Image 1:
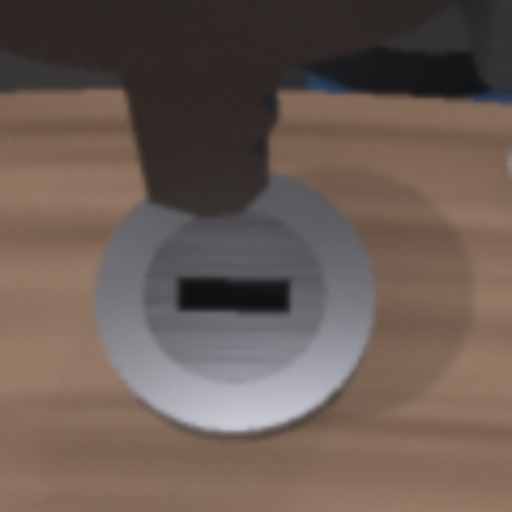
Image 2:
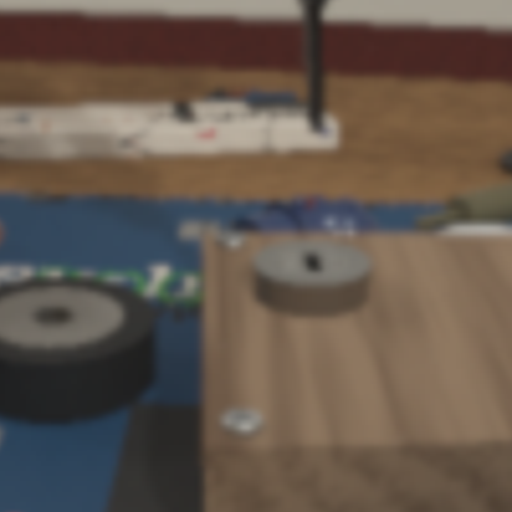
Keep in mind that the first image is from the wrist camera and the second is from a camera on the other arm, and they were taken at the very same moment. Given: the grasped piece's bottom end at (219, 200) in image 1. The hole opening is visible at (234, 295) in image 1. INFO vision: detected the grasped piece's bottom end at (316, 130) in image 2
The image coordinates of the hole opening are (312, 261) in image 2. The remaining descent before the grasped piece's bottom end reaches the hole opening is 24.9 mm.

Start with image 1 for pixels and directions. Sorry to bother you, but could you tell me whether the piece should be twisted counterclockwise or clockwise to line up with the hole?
Clockwise

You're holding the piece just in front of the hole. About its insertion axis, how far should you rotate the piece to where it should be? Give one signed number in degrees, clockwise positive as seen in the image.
+4°

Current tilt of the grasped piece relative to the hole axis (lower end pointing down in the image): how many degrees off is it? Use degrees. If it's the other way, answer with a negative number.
4

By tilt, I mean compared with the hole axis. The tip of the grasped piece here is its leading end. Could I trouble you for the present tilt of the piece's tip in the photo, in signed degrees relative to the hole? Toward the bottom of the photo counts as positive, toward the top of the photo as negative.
+4°

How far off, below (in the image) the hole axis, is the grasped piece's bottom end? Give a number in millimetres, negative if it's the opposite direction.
0

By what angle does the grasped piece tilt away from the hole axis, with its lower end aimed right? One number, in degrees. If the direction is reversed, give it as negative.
-1

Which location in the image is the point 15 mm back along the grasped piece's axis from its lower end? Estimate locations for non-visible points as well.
(211, 99)

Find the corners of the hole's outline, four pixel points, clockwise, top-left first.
(178, 277), (291, 280), (290, 314), (176, 311)

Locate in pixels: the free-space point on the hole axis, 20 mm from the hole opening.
(222, 224)

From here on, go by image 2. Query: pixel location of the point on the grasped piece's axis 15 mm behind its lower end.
(312, 46)

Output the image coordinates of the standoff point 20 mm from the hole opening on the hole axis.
(316, 157)

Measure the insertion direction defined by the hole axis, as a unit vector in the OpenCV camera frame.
[0.00, 0.97, 0.26]

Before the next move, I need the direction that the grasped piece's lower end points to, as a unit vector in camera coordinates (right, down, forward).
[0.06, 0.97, 0.24]

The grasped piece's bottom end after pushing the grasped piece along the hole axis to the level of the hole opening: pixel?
(311, 261)

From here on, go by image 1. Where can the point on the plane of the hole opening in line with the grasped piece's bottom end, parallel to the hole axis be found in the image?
(234, 293)

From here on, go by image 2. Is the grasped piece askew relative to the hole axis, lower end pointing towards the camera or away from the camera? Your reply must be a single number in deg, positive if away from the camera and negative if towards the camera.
-1

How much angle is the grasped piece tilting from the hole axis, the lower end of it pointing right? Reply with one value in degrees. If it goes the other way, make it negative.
4

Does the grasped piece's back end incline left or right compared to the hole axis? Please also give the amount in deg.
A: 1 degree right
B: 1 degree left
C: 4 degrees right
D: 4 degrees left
D
